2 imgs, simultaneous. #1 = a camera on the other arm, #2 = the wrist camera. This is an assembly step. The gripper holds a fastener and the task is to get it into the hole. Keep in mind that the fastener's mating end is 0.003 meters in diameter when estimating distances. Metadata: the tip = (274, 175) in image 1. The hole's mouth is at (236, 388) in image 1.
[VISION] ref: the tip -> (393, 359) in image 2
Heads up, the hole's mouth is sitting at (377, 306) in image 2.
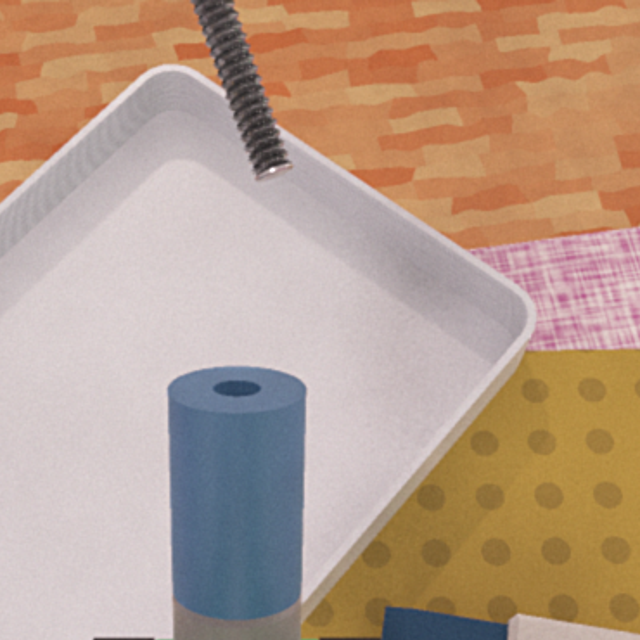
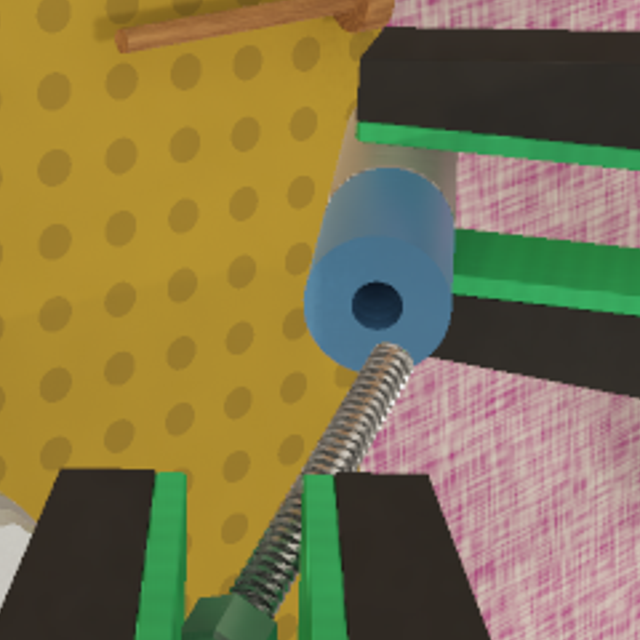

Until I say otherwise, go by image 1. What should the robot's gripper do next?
Tilt the fastener's back end 20.4 degrees right and 18.5 degrees to the near side, pivoting on its tip. Shift the fastener 2.7 mm left and 1.7 mm to the far side. Then slide it straight in.
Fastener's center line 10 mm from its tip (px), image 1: (225, 38)
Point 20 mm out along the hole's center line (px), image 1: (236, 121)
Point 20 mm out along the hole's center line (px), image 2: (360, 417)
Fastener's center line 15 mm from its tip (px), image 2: (299, 521)
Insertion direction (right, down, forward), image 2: [0.08, -0.30, 0.95]
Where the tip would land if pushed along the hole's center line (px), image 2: (403, 273)
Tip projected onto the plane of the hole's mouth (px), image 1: (272, 396)

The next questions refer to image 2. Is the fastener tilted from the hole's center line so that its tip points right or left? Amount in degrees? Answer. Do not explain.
16.3 degrees right

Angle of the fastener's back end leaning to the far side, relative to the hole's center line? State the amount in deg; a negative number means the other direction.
22.2

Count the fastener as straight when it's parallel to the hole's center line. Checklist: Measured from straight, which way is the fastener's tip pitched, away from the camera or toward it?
The tip is pitched 22.2° toward the camera.
